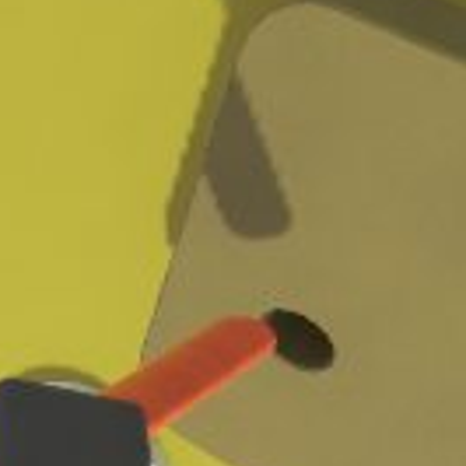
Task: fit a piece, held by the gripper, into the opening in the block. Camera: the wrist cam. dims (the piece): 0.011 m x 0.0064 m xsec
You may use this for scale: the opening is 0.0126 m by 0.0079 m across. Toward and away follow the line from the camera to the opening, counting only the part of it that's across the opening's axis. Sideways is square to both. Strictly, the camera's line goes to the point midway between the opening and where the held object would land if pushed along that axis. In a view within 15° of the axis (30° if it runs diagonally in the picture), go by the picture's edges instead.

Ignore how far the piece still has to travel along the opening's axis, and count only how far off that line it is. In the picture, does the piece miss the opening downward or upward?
It misses upward in the picture.

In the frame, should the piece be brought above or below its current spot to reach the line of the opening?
Below

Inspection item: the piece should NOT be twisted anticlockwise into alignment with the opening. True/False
True

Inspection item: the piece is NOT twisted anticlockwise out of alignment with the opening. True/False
False

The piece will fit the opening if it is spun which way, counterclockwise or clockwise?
clockwise

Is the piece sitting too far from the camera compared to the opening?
No
